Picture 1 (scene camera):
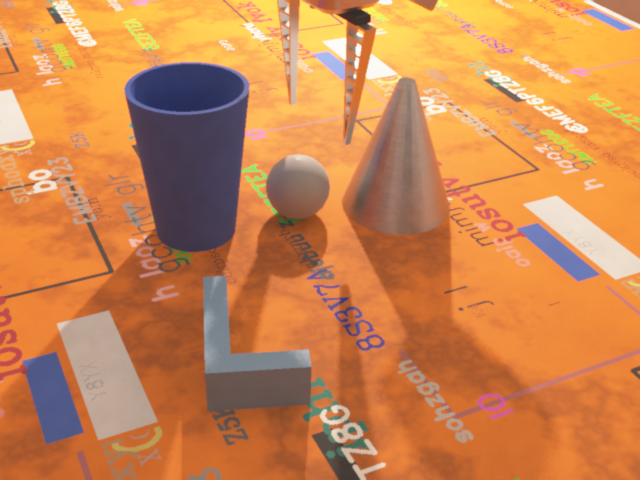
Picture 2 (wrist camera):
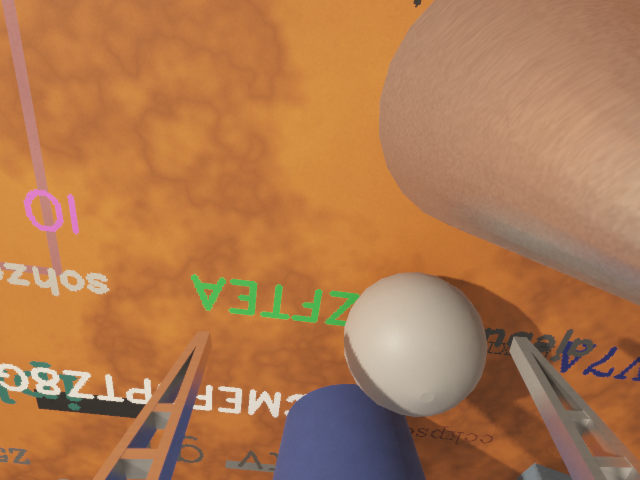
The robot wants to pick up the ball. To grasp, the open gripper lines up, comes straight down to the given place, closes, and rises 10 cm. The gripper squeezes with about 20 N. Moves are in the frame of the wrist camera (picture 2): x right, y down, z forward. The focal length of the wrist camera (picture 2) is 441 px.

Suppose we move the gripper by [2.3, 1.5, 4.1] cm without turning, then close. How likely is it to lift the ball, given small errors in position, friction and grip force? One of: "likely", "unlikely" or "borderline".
likely

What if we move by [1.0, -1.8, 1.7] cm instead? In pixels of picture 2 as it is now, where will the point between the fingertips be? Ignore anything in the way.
[392, 263]

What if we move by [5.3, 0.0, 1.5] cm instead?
[548, 328]
